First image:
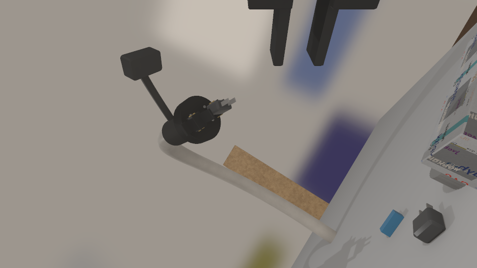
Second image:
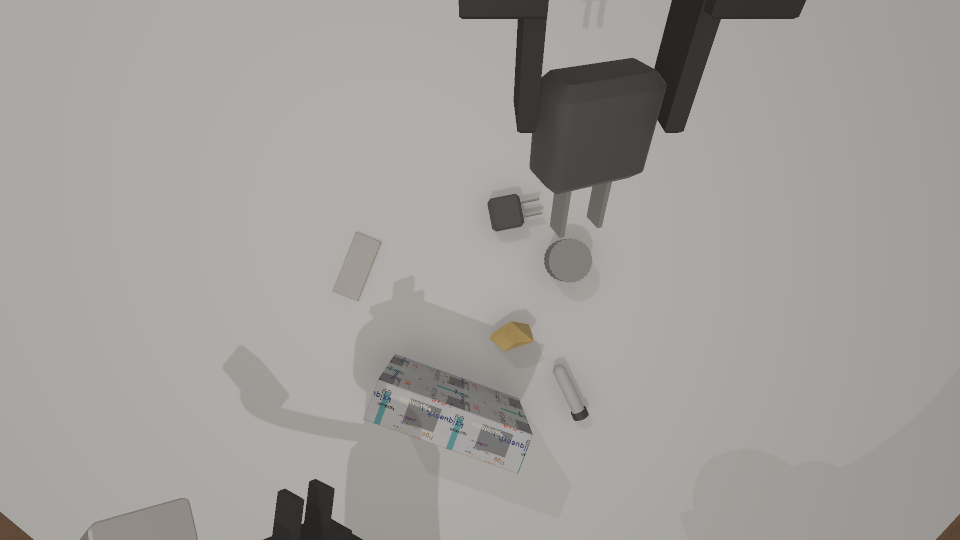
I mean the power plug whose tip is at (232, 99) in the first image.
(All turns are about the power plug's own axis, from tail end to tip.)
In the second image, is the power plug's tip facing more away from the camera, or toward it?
Away
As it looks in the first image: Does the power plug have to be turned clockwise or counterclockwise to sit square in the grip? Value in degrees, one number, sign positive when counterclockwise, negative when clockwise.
21
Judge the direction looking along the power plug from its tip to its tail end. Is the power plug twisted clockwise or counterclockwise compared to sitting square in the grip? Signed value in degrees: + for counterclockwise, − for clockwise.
-21
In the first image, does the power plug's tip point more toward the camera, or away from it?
Toward
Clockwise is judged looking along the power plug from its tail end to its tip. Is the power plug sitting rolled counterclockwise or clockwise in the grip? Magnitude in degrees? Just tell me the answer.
Counterclockwise, 21°
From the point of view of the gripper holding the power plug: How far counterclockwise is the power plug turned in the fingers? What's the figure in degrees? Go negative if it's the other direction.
21
